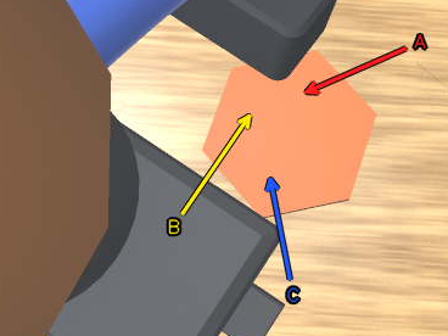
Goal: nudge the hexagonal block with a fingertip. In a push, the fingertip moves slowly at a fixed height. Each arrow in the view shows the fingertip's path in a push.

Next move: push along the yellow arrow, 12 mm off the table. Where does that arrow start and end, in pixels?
From (182, 213) to (249, 116)

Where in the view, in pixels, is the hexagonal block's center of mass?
(290, 134)

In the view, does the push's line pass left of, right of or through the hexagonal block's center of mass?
Left of it

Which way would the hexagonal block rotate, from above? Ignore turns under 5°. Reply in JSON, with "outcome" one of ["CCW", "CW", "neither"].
{"outcome": "CW"}
